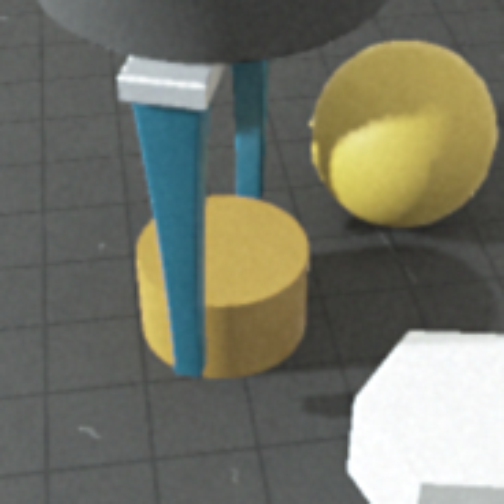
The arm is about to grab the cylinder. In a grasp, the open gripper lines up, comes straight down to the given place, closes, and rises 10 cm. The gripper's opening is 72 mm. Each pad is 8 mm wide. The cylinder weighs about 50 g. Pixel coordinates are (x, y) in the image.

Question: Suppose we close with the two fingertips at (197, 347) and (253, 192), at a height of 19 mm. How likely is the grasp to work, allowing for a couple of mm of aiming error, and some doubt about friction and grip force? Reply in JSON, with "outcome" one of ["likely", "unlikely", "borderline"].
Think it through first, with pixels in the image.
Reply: Way in: clear.
The fingers overlap it by 10 mm from their tips.
Width at the pads: 49 mm
Once gripped, the pads press on it head-on.
Weight: about 50 g
Center of mass: (223, 284), 0 mm horizontally from the middle of where it's gripped
The pads can hold that.
Answer: {"outcome": "likely"}
